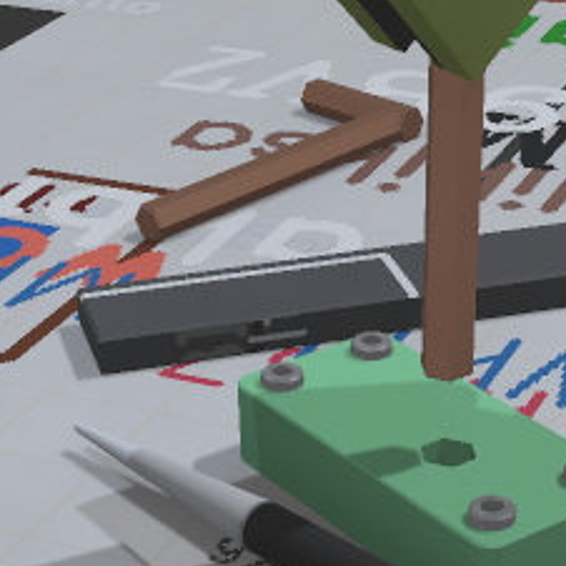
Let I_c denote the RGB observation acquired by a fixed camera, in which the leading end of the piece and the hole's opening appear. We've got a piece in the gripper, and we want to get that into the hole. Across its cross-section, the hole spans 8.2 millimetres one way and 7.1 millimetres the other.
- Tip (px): (446, 371)
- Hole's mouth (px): (448, 452)
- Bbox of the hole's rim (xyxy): [420, 438, 475, 466]
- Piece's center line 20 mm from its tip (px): (451, 231)
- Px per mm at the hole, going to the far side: 3.7
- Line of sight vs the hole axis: 60°
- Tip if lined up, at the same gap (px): (449, 374)
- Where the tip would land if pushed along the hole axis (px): (446, 448)

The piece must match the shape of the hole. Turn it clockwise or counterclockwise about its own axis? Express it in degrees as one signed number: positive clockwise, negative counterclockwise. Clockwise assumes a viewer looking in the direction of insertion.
0

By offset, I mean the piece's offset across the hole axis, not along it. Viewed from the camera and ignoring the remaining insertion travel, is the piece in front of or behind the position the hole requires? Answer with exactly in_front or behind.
behind

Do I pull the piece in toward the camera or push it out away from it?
Pull it in toward the camera, 1.0 mm.

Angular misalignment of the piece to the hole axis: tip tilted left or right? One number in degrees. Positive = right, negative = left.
-1

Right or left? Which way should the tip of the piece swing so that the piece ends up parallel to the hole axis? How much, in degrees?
1° right
